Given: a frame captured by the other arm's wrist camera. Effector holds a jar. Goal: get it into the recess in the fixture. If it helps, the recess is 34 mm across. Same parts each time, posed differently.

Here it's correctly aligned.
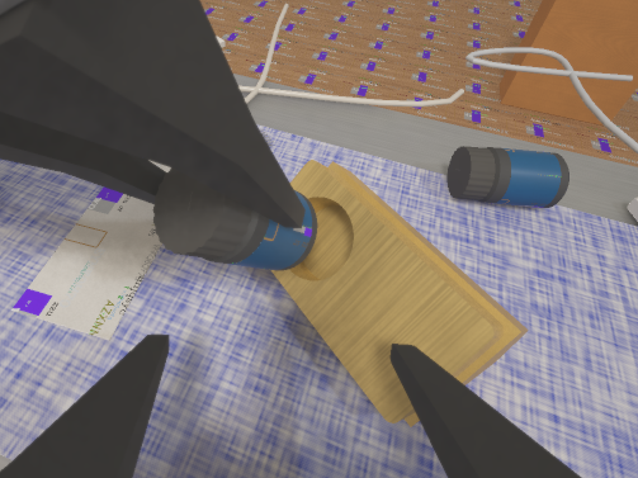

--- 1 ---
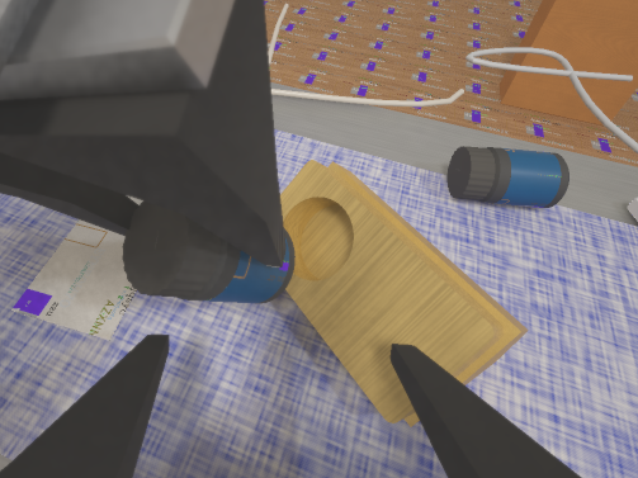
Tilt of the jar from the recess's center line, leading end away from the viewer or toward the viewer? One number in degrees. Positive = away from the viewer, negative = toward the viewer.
-1.9

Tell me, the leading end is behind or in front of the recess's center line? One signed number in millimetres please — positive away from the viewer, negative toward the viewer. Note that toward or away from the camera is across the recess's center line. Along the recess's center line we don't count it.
2.7

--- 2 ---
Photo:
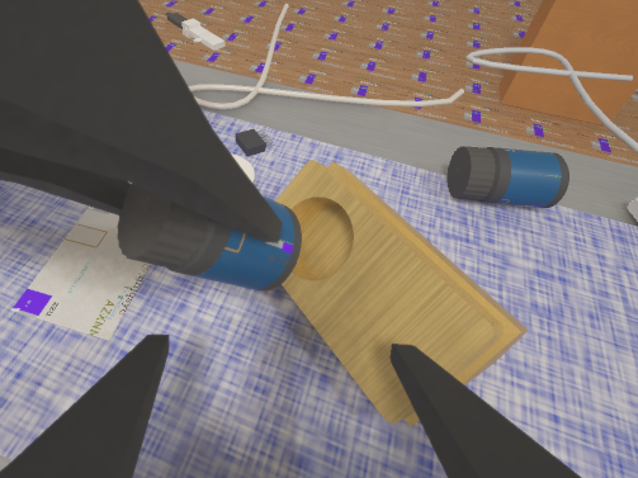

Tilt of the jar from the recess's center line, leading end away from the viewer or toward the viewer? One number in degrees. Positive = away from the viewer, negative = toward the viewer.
-11.3

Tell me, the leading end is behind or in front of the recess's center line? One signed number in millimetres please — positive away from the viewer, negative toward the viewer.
-4.3

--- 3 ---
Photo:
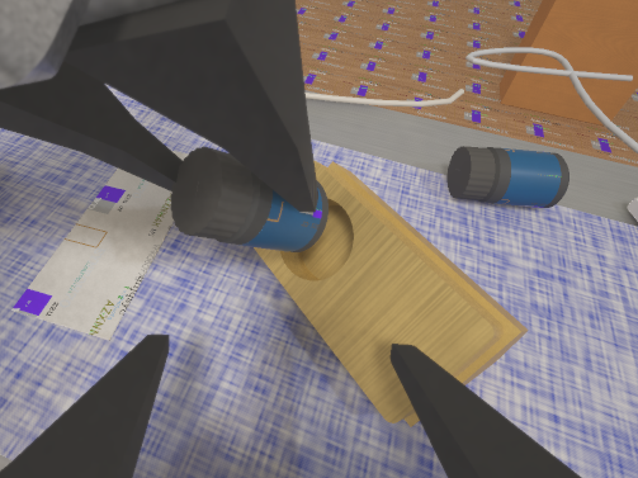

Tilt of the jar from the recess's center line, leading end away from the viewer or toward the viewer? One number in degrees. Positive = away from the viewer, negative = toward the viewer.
-10.1

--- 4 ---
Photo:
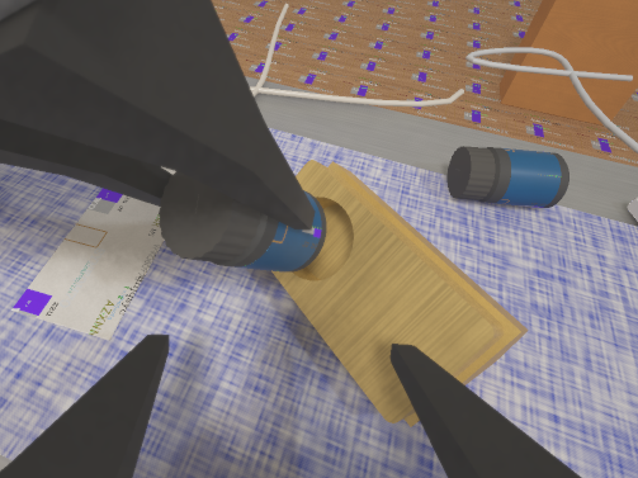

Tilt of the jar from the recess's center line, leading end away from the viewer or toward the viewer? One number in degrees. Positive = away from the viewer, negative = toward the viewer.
-0.1

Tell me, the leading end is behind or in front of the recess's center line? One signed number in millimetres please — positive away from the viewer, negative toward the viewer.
-4.0

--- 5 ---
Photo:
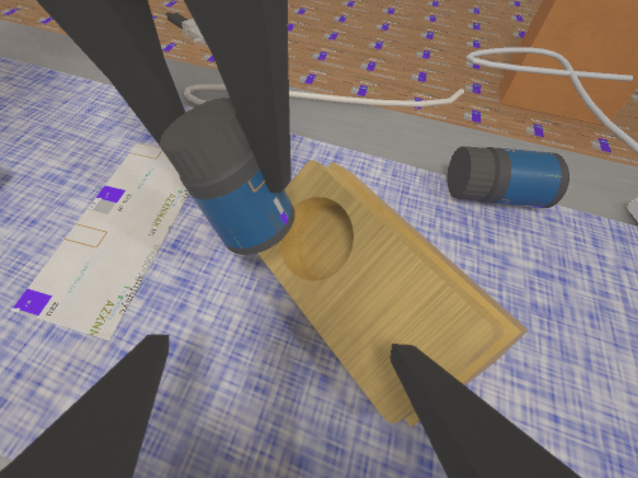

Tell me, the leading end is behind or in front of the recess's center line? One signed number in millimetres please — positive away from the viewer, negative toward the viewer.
11.2

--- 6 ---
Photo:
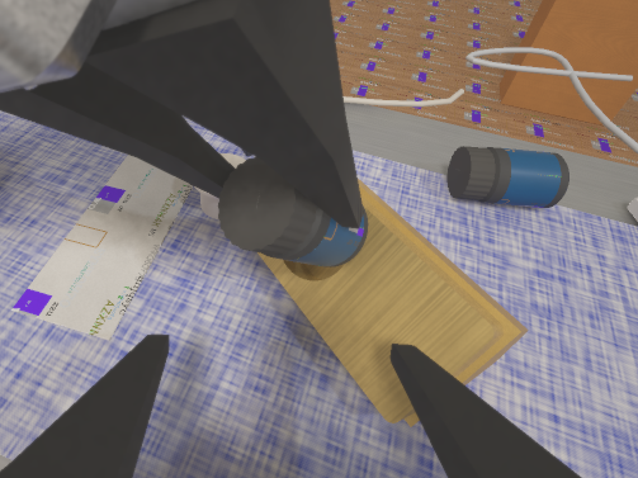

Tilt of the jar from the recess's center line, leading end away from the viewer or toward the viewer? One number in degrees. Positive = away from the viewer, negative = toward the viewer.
0.1

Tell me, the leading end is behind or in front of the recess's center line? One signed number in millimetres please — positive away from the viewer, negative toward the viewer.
-10.1

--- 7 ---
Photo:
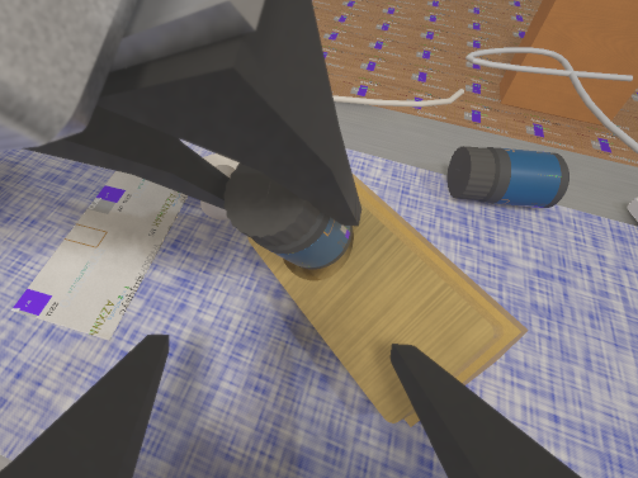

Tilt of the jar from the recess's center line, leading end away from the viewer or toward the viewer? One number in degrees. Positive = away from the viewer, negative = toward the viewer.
8.8

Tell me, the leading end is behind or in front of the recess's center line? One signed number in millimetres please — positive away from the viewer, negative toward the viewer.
-1.9
